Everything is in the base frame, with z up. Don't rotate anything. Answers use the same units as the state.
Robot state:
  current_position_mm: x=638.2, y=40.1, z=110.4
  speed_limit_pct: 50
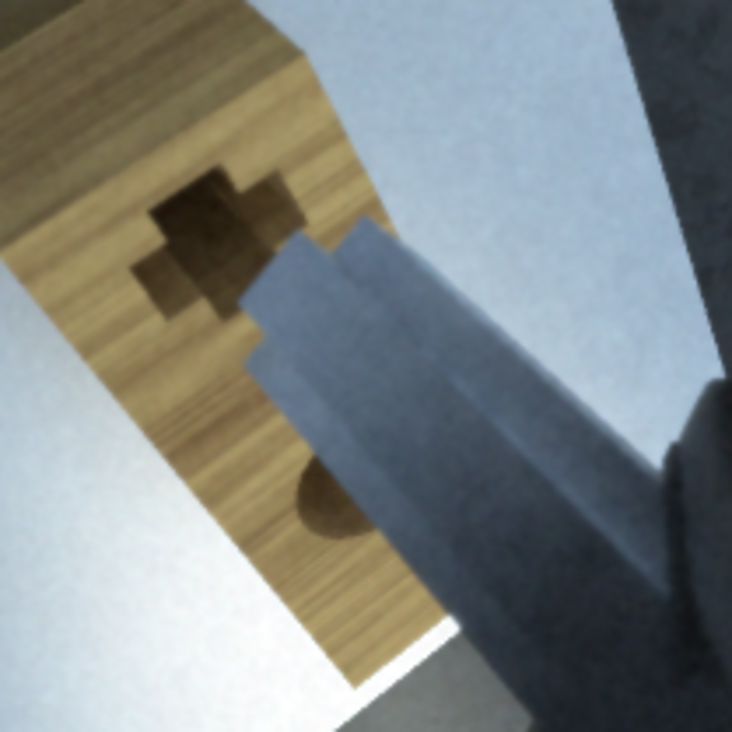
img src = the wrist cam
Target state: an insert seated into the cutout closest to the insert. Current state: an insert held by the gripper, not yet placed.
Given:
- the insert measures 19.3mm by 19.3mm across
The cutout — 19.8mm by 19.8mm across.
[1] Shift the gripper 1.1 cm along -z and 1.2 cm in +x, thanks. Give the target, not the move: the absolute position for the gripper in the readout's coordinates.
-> x=650.2, y=40.1, z=99.4
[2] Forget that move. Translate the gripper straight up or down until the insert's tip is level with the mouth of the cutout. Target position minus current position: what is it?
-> x=0.0, y=0.0, z=-23.7
